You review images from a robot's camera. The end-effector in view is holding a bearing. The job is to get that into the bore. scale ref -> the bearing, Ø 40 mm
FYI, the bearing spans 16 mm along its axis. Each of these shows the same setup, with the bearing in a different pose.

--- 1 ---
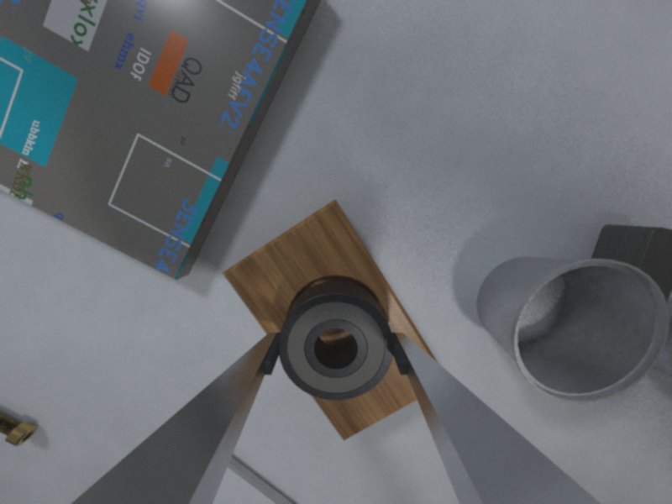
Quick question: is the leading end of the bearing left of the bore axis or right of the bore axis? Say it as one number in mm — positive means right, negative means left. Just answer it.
0
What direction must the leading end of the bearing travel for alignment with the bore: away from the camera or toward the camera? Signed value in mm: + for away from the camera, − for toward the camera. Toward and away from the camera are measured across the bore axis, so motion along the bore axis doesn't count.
0
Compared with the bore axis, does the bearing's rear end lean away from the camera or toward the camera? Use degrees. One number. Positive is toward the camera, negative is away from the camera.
0
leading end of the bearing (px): [336, 328]
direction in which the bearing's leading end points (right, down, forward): [0.00, -0.16, 0.99]

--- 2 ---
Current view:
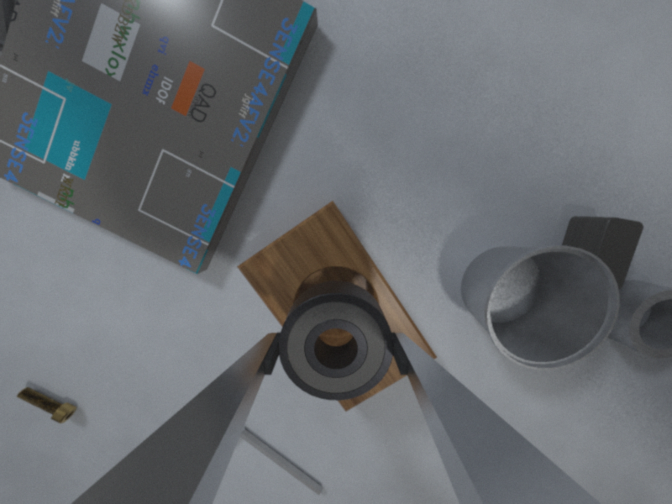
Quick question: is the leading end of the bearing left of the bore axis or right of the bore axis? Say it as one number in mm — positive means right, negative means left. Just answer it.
0
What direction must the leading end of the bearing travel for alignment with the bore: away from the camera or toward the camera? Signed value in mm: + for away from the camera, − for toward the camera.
0
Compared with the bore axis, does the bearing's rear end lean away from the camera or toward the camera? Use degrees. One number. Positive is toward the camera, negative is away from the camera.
0
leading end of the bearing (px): [336, 328]
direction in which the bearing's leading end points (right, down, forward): [0.00, -0.16, 0.99]

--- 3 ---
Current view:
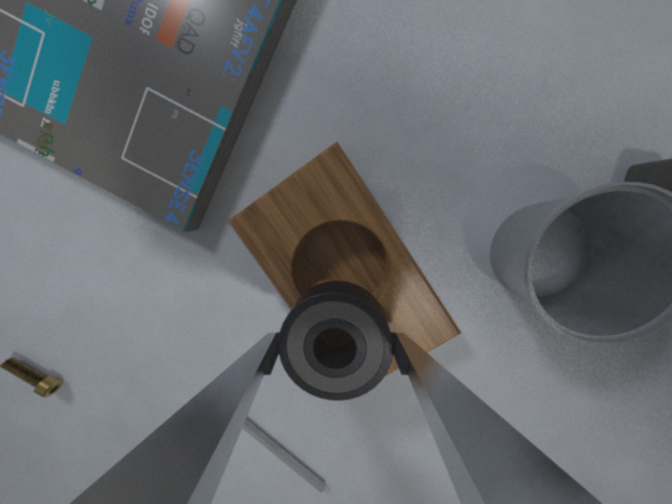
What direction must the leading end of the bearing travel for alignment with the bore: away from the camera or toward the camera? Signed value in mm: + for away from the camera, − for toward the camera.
-23
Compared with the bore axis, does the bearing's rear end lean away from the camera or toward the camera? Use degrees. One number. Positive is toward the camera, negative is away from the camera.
0
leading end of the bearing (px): [337, 328]
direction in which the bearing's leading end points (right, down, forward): [0.06, -0.15, 0.99]

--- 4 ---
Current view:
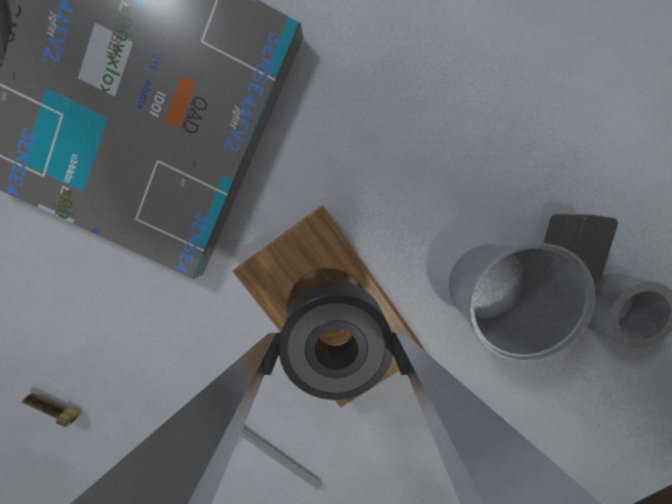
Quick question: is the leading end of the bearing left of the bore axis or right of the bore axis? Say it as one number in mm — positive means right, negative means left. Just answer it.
4
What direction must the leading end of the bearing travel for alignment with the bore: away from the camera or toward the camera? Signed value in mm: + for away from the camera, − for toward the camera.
2
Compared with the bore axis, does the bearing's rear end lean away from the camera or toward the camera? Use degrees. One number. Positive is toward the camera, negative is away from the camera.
-1
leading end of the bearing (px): [335, 328]
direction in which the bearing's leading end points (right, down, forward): [-0.03, -0.19, 0.98]

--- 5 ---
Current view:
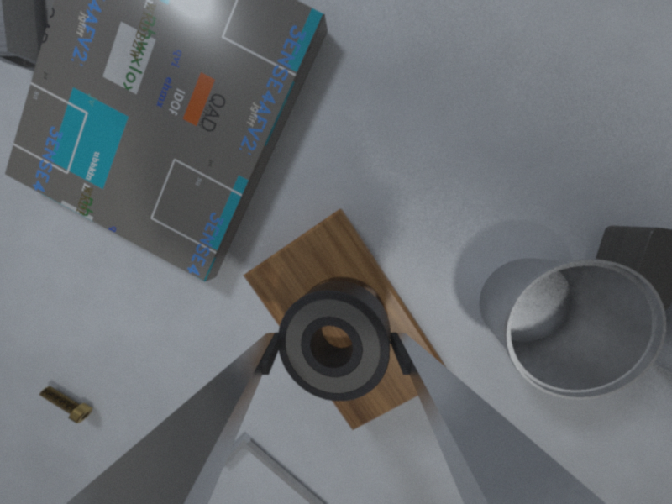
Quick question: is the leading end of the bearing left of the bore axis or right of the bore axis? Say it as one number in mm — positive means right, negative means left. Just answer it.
-1
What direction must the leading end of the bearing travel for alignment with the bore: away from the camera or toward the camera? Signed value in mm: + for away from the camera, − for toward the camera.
3
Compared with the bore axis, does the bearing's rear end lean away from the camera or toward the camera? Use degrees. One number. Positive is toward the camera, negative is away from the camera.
1
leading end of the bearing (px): [340, 329]
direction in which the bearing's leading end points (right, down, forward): [0.21, -0.10, 0.97]

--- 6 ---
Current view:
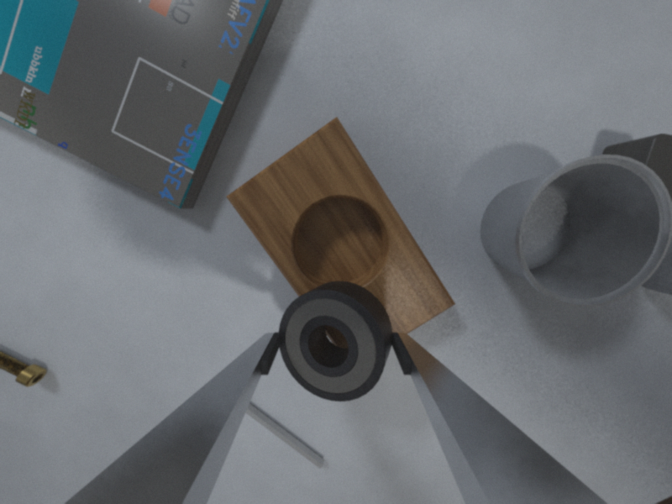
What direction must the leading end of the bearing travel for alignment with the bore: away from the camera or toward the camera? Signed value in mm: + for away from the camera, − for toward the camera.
-33
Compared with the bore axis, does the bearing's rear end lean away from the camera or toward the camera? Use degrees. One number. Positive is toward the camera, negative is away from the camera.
5
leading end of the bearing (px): [342, 329]
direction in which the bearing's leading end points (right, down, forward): [0.34, -0.09, 0.93]

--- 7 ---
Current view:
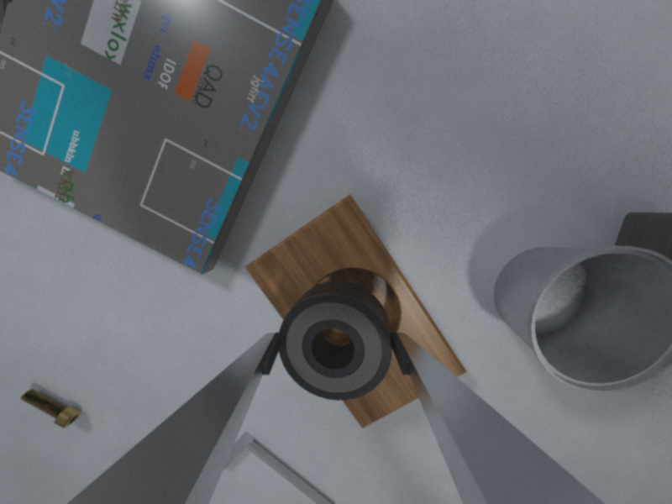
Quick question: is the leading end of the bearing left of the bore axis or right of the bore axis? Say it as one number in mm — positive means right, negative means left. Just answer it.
-5
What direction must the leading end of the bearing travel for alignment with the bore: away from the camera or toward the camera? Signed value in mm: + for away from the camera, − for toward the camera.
-2
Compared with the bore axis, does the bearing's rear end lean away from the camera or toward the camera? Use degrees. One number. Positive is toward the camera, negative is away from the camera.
-1
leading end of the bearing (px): [339, 328]
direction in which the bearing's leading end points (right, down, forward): [0.15, -0.17, 0.97]

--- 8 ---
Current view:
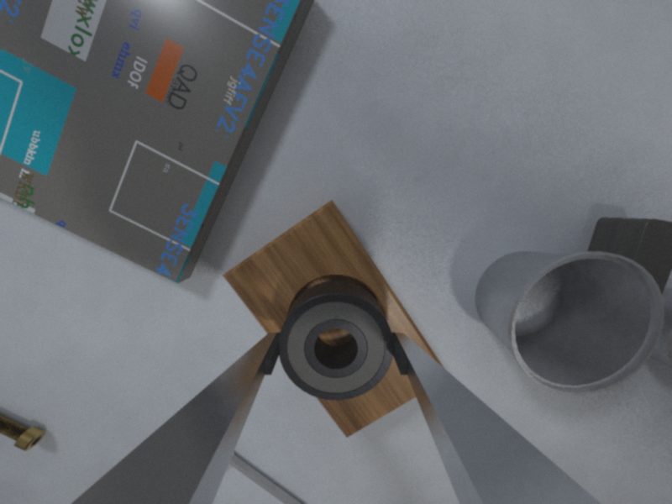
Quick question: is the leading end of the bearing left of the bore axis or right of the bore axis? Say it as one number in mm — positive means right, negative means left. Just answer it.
0
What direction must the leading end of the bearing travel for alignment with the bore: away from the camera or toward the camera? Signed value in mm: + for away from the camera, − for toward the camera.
0
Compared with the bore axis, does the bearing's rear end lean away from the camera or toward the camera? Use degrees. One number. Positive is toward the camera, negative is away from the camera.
0
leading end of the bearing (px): [336, 328]
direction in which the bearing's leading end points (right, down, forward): [0.00, -0.16, 0.99]
